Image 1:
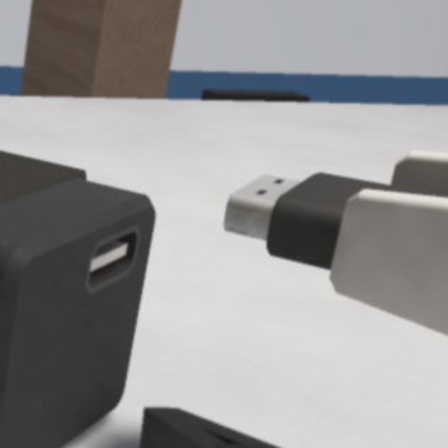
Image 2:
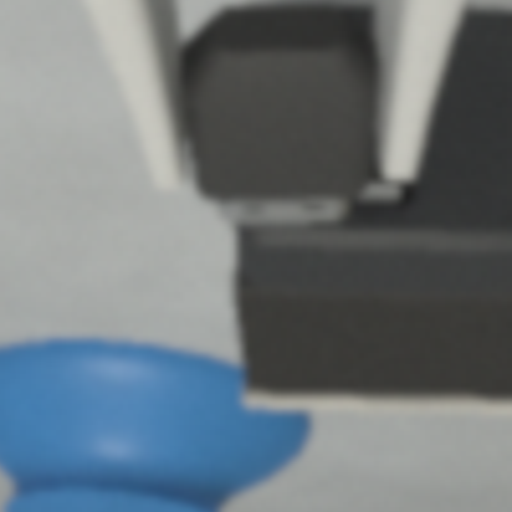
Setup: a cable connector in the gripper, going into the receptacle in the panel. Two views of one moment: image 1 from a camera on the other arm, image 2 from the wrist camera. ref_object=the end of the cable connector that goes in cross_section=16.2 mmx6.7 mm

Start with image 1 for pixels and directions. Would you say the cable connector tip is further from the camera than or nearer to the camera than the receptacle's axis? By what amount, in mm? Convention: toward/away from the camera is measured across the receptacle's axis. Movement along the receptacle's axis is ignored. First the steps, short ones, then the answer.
Image 1: tip at (244, 202), receptacle at (113, 258)
Image 2: tip at (282, 199), receptacle at (354, 186)
Let g be the gap along the axis, d the offset away from image 1's camera, and s the offset downward in image 1
s ≈ -14.5 mm
In image 1 it looks 16.6 mm out along the axis: 0.93 g + 0.38 d + 0.02 s = 16.6
In image 2 it looks -8.8 mm across the axis (right is positive): -0.96 d + 0.27 s = -8.8
Solving: g = 16.1 mm, d = 5.1 mm
=> further, 5.1 mm
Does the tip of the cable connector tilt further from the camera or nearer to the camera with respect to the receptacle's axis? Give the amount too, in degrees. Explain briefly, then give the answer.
If it were straight, the cable connector would be seen about 74° from end-on
It's seen about 72° from end-on
Its rear end leans 74 - 72 = 2° nearer to the camera, so its tip points further from the camera
=> further, 2 deg
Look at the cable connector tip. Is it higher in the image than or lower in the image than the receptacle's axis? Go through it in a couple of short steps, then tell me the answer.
Tip at (244, 202), receptacle at (113, 258)
Gap along the axis ≈ 16.2 mm
Pushed straight in, it lands at (149, 180)
Its miss has a component of 85.0 px toward the top of the picture
Scale that way ≈ 5.85 px/mm
Offset = 85.0 / 5.85 = 14.5 mm
=> higher
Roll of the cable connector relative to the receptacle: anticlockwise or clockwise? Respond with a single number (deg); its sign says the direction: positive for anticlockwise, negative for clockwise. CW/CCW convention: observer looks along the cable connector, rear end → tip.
4
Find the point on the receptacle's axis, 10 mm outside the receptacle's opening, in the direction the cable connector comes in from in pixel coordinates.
(170, 275)
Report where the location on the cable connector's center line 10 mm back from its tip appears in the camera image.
(310, 216)
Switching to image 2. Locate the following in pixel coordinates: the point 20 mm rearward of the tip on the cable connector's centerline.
(281, 106)
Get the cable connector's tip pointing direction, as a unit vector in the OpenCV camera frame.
[0.03, 0.47, 0.88]
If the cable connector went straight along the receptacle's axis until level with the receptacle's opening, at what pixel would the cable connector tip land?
(286, 262)
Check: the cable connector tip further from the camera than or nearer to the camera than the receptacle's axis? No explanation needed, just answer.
nearer
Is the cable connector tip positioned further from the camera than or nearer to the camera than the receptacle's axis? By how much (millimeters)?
nearer, 12.1 mm
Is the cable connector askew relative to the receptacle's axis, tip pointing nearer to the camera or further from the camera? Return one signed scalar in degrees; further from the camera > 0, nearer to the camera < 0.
1
